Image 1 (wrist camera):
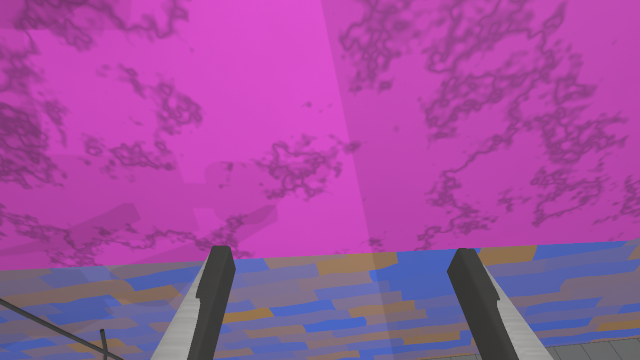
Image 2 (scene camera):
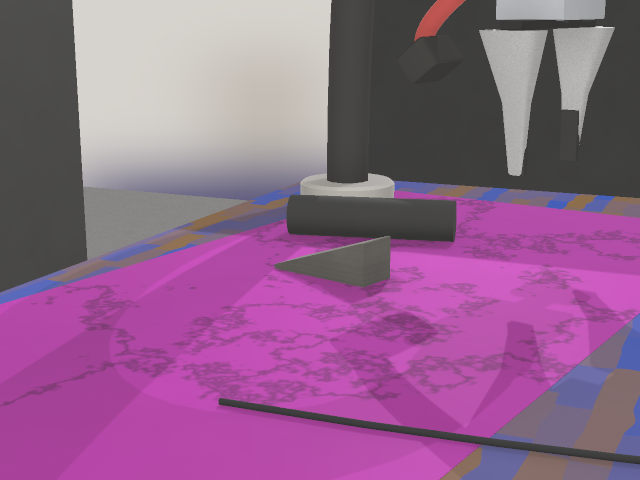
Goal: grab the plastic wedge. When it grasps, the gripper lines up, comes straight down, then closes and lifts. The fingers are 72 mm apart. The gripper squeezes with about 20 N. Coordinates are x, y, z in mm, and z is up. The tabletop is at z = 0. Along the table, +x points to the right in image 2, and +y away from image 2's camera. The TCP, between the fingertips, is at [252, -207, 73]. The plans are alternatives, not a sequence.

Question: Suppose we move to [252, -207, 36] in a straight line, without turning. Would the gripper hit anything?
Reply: No.

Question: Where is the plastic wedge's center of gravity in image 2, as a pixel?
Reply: [343, 261]

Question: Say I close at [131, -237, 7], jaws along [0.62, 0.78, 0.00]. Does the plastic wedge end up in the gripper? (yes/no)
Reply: yes

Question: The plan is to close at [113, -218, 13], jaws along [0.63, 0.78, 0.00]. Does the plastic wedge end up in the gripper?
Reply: Yes.
